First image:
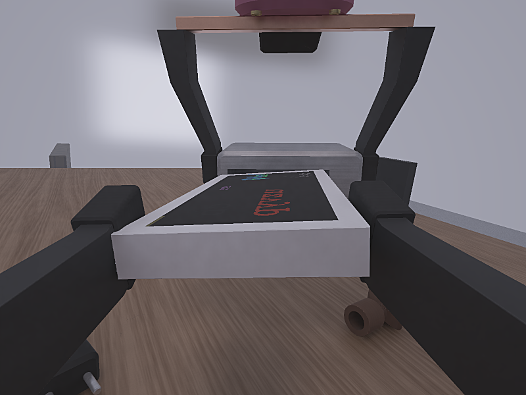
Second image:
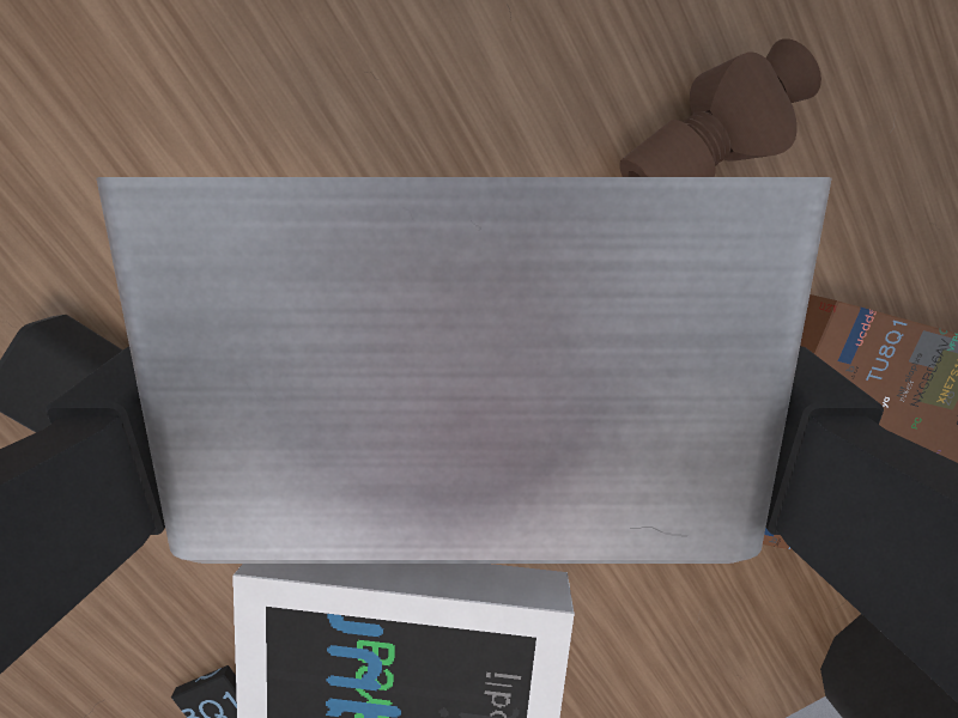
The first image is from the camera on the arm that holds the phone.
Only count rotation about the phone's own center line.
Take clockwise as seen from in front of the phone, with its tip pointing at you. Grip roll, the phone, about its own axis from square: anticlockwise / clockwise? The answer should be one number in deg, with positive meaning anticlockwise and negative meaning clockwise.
-3
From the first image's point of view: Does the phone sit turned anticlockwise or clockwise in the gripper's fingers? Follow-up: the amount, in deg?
anticlockwise, 3 degrees
